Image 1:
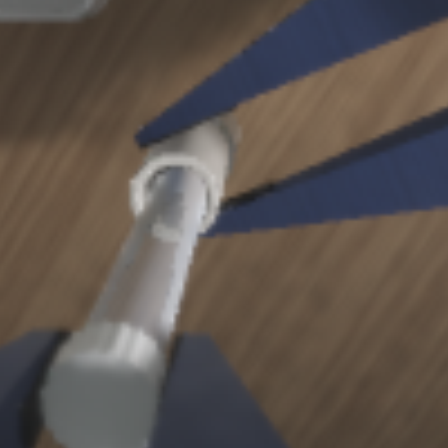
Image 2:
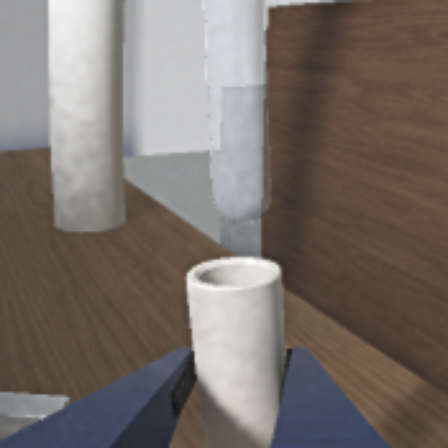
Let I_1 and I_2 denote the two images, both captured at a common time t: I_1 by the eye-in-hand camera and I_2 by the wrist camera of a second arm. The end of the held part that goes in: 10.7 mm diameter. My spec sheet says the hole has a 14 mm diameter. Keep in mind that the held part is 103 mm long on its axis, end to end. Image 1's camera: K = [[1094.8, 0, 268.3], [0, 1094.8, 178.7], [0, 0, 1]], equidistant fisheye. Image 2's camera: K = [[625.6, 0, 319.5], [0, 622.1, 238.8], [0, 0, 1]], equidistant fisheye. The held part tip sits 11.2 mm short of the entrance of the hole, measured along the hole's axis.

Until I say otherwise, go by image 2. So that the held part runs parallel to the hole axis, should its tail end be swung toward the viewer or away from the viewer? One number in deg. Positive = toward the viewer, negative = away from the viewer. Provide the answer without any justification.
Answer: 0

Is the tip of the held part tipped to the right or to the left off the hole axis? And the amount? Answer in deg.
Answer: 0°

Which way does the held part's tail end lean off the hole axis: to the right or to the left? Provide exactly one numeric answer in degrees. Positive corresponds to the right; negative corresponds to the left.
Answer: 0

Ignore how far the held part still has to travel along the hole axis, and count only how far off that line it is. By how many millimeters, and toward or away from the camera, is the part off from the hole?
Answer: 5 mm toward the camera.
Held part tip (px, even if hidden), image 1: (181, 188)
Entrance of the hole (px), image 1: (174, 198)
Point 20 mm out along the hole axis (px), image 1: (164, 223)
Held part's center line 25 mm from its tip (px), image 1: (169, 221)
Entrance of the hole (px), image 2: (233, 271)
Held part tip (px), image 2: (243, 222)
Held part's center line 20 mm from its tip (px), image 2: (238, 115)
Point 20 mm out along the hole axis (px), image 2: (227, 172)
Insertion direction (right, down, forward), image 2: [0.02, 0.96, 0.28]
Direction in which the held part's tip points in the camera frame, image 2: [0.02, 0.96, 0.28]
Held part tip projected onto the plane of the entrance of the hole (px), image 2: (247, 278)
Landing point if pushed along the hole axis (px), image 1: (186, 176)

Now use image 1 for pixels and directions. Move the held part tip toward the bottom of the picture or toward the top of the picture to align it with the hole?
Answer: Down

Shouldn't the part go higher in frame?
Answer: No
